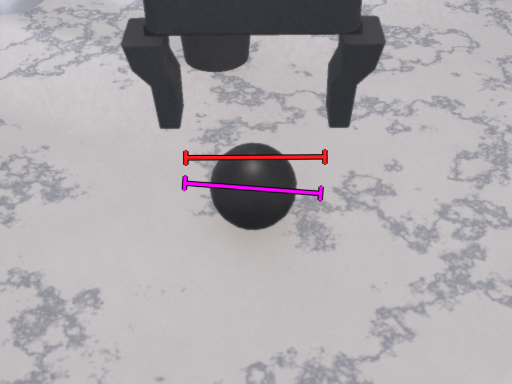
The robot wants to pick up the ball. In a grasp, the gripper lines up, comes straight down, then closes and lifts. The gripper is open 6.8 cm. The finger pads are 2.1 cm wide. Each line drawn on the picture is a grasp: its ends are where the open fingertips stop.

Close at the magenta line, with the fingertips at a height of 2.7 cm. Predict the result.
It's held firmly, and lifts cleanly.
